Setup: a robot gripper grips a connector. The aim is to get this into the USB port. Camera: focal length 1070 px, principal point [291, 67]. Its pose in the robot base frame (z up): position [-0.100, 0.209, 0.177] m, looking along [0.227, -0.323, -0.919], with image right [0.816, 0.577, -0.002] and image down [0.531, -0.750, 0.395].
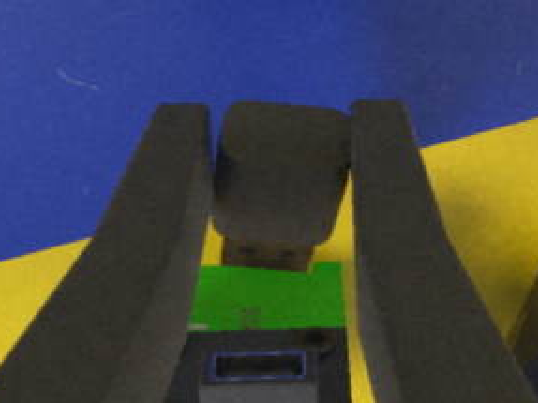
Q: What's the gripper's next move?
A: Tilt the connector's rear end 5° left and 33° farther from the camera, pivoting on its tip. Shift the connector 1.7 mm left. Then push it straight in.
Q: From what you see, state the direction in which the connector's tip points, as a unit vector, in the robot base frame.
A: [0.40, -0.74, -0.54]
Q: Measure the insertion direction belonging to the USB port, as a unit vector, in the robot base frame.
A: [0.61, -0.80, 0.00]
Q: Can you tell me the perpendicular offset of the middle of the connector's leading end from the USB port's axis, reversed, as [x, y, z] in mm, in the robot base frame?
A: [-1.3, -1.0, 0.0]
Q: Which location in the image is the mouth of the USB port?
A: [258, 365]
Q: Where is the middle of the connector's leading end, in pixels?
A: [265, 254]
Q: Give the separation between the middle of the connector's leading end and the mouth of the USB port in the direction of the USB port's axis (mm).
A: 18.1 mm
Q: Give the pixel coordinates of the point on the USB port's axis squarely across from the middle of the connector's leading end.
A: [252, 254]
